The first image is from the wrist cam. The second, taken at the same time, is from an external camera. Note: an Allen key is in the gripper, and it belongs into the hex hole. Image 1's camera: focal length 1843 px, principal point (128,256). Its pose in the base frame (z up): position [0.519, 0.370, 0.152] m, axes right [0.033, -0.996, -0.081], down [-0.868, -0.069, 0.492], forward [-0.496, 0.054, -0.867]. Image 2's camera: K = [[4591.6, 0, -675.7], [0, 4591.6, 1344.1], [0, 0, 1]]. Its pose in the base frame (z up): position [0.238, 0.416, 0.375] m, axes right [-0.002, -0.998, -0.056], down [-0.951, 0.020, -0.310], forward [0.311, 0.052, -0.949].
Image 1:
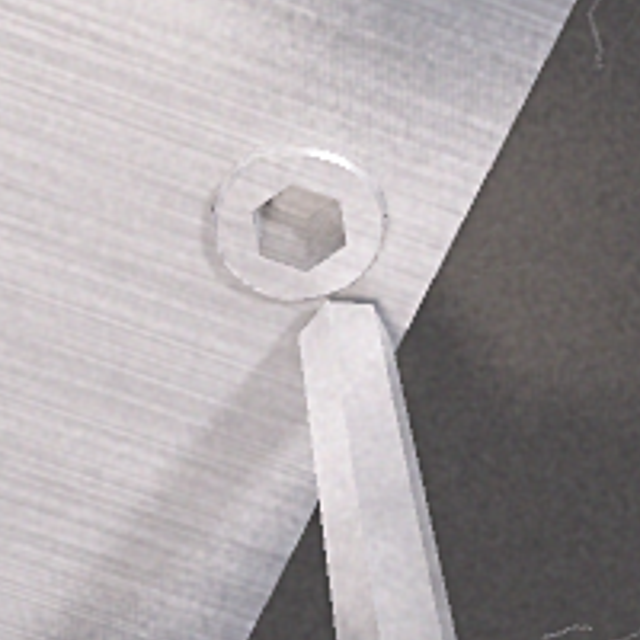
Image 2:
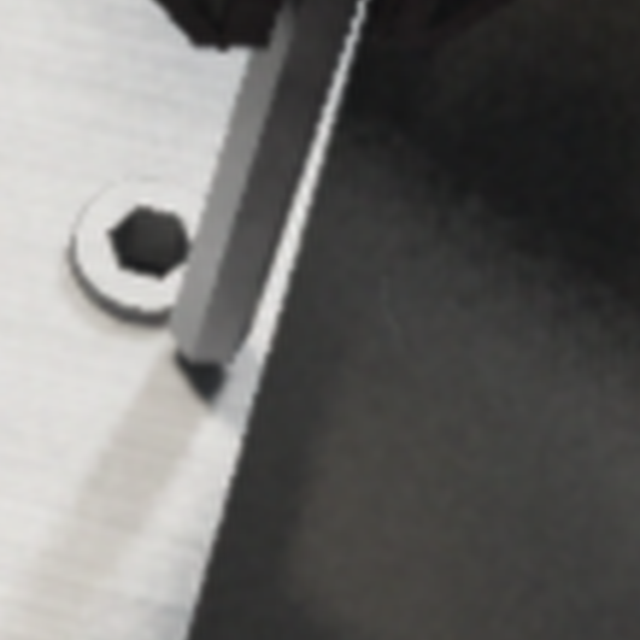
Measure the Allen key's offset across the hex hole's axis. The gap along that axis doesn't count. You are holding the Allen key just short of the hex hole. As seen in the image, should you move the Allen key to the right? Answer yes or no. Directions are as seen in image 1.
No
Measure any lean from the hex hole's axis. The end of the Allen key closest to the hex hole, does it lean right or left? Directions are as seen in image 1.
It leans left.
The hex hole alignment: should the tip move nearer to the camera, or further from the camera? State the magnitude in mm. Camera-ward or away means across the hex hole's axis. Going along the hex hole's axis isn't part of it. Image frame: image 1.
nearer, 9.6 mm
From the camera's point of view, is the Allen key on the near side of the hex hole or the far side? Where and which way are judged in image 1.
The far side.
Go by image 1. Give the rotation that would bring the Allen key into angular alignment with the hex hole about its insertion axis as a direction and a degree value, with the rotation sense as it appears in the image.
clockwise 16 deg
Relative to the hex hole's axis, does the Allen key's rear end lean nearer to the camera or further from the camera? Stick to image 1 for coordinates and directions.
nearer
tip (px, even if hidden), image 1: (344,335)
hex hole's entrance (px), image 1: (299,228)
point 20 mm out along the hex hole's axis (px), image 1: (299,369)
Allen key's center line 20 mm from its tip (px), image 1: (368,473)
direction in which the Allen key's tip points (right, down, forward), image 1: [0.02, -0.44, 0.90]
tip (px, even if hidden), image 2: (208,333)
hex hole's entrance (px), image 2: (150,242)
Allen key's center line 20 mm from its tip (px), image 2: (253,192)
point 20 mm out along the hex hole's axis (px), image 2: (178,110)
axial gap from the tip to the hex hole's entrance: 0.4 mm
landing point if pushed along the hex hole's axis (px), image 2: (208,335)
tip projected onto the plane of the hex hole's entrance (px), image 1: (344,333)
